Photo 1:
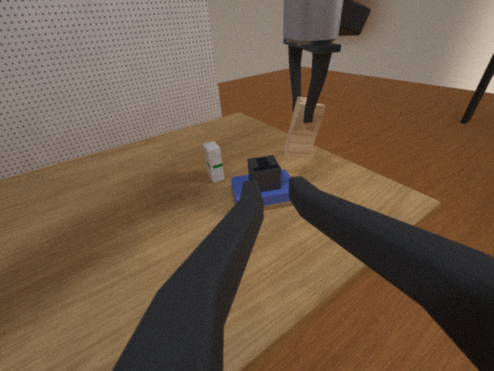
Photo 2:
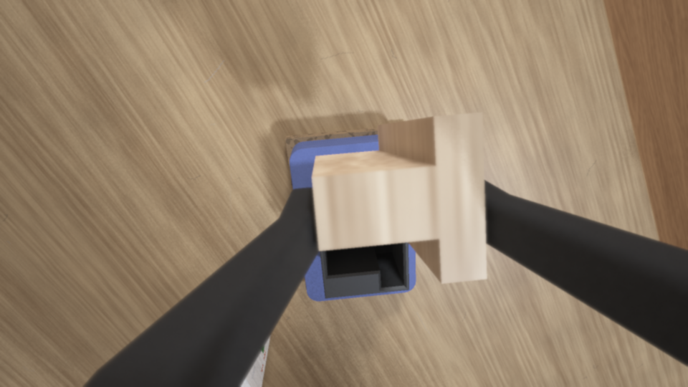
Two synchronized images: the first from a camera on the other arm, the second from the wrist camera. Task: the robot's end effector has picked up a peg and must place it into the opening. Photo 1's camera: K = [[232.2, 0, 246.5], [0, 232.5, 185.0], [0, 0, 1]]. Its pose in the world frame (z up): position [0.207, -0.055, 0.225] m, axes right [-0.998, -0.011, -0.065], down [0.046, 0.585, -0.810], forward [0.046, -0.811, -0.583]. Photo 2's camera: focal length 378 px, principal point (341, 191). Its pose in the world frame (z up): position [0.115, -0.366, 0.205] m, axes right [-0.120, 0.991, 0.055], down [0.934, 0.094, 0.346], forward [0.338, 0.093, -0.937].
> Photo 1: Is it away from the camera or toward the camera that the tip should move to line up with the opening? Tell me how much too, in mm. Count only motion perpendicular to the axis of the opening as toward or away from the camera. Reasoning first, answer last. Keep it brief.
Photo 1: tip at (293, 152), opening at (263, 163)
Photo 2: tip at (361, 171), opening at (364, 257)
Let g be the gap along the axis, d the offset away from photo 1's camera, and s the offset to the right in photo 1
s ≈ 41.2 mm
In photo 1 it looks 13.5 mm out along the axis: 0.86 g + 0.51 d - 0.04 s = 13.5
In photo 2 it looks 5.7 mm across the axis (right is positive): -0.9 d + 0.43 s = 5.7
Solving: g = 9.7 mm, d = 13.4 mm
So: toward, 13.4 mm
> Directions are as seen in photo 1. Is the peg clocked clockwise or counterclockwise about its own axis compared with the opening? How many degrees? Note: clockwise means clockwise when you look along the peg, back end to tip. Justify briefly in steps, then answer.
Across its tip, its midline runs from (282, 151) to (304, 152)
Matched to the opening, that would run from (282, 152) to (304, 152)
So it's rolled about 0°
So: 0°
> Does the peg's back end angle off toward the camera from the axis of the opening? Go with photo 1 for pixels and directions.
no
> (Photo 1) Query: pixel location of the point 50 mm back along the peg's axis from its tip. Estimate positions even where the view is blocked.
(303, 117)
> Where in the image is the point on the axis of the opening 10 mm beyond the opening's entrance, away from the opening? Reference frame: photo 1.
(263, 156)
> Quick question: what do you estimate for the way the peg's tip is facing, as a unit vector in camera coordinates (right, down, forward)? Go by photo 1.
[-0.14, 0.81, 0.56]
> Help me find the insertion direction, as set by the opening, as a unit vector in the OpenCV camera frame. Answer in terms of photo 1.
[0.06, 0.81, 0.58]
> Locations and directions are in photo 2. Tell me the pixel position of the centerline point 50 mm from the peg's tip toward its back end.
(383, 190)
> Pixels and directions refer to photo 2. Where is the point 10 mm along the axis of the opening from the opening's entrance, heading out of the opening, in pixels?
(367, 269)
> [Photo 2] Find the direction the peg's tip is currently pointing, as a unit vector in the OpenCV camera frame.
[-0.06, -0.15, 0.99]
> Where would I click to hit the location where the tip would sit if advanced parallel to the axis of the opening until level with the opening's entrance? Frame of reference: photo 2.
(358, 164)
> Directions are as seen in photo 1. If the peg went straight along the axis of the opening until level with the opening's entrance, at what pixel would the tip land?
(293, 158)
